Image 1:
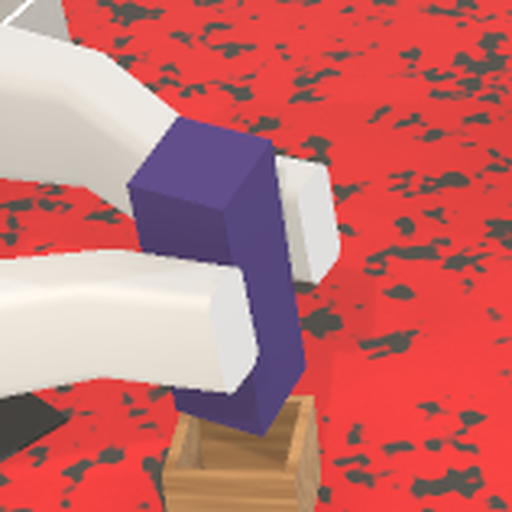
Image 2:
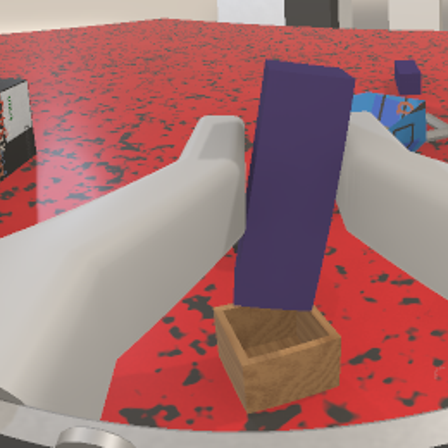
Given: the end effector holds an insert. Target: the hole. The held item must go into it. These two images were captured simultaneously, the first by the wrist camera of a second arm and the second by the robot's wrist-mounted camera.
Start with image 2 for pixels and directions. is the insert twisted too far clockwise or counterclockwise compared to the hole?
clockwise
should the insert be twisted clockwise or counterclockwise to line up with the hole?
counterclockwise
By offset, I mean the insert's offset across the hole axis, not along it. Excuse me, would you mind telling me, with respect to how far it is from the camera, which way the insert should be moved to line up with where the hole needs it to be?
Nearer the camera
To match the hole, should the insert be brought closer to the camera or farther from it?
Closer
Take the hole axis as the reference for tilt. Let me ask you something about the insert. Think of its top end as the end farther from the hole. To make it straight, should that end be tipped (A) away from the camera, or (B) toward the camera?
B
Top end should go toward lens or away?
toward
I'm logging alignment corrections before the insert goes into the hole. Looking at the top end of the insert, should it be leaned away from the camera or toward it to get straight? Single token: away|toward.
toward
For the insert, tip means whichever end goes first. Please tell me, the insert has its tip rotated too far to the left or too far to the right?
Too far to the left.
